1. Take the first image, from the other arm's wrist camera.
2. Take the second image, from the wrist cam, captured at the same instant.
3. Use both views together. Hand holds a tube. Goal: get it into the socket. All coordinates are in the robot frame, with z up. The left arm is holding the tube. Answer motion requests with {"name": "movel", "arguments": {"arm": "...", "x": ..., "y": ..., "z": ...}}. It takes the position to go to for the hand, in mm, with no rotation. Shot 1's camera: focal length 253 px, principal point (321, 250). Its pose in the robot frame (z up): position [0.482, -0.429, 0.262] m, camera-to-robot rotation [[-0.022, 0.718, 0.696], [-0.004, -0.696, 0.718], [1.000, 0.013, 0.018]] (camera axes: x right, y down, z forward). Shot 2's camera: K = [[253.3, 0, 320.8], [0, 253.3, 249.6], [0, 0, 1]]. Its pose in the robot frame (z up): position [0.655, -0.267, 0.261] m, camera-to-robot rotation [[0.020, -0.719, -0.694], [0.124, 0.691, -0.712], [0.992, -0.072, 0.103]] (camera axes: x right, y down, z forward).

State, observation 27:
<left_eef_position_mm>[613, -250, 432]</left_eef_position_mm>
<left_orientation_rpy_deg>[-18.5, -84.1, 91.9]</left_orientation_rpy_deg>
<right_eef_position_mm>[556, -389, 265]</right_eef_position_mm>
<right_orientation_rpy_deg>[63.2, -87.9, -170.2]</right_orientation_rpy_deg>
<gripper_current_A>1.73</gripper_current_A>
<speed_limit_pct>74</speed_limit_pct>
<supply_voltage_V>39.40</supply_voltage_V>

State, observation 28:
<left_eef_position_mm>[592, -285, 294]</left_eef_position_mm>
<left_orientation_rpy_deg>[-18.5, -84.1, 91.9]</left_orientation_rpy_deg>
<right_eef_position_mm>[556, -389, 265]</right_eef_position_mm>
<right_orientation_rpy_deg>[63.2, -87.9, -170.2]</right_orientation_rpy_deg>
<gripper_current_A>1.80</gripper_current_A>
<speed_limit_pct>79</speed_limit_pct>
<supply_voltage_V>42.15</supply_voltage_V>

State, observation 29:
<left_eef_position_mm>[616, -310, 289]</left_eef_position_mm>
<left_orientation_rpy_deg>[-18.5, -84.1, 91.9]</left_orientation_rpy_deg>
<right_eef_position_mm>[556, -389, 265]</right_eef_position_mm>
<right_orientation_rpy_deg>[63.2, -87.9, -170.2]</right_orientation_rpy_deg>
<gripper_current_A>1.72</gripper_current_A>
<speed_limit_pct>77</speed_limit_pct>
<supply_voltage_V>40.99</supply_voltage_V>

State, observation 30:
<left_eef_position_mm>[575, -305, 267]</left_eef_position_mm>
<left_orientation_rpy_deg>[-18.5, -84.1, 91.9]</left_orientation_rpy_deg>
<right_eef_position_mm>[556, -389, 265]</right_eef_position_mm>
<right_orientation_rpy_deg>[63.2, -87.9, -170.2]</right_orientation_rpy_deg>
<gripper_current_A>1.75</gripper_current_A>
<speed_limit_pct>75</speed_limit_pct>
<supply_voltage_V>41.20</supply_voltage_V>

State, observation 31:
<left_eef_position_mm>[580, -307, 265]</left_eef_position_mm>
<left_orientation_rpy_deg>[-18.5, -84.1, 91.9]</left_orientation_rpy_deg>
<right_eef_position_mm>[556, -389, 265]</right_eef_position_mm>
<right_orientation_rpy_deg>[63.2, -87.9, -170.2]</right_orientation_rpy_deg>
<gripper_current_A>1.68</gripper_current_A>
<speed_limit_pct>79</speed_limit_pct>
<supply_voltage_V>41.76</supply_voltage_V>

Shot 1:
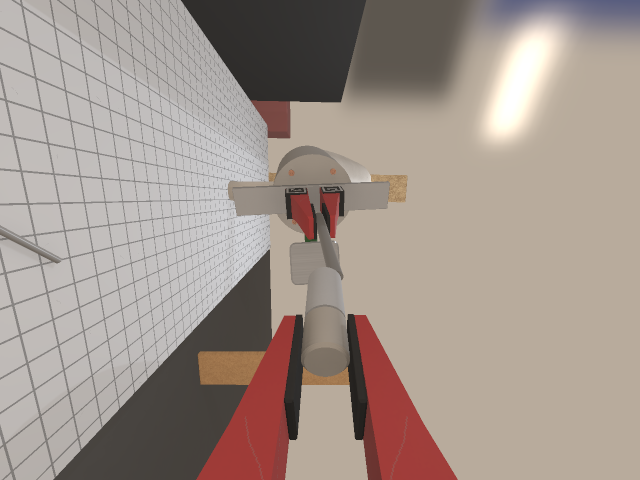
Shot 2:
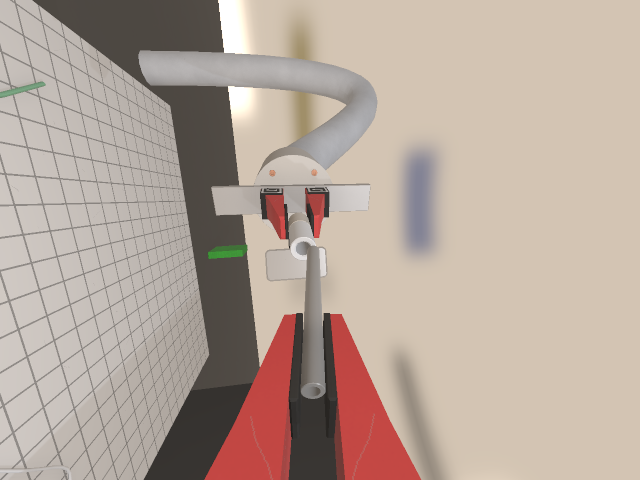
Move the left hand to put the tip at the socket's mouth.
{"name": "movel", "arguments": {"arm": "left", "x": 579, "y": -310, "z": 260}}
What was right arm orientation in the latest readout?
[63.2, -87.9, -170.2]
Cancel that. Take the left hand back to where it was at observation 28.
{"name": "movel", "arguments": {"arm": "left", "x": 592, "y": -285, "z": 294}}
